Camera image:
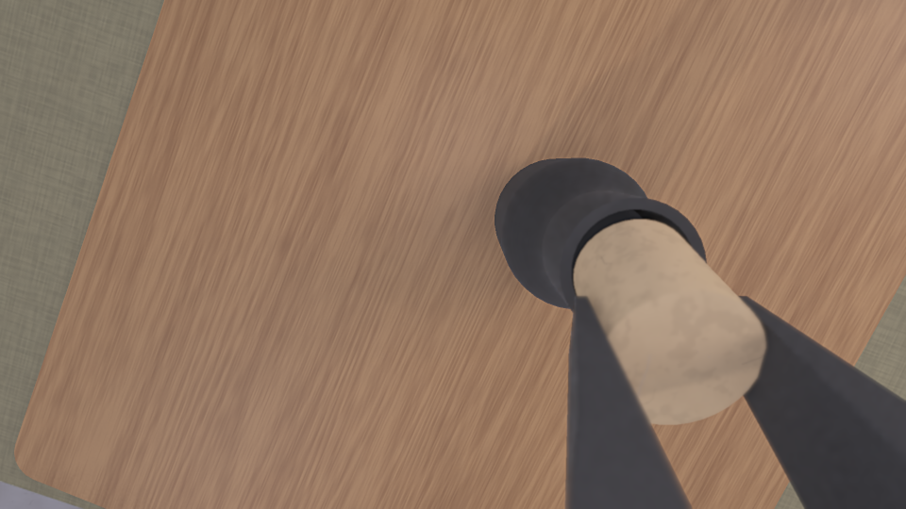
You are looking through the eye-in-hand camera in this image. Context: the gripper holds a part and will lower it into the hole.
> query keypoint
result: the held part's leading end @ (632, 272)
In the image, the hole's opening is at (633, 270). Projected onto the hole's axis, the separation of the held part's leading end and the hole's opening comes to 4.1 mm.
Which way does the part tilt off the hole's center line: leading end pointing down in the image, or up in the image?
Up
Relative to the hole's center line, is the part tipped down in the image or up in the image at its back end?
Down
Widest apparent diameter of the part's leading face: 120 px
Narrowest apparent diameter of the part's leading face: 98 px
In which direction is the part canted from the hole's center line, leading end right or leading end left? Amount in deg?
1° left
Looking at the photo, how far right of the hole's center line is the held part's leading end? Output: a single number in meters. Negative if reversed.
-0.0013
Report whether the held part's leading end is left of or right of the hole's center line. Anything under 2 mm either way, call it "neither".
neither
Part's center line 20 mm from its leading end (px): (660, 324)
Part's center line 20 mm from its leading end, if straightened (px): (661, 292)
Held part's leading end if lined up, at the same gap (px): (638, 273)
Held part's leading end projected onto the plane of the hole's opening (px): (627, 269)
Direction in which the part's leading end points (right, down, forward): [0.00, -0.45, 0.89]
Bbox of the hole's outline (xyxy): [571, 209, 695, 330]
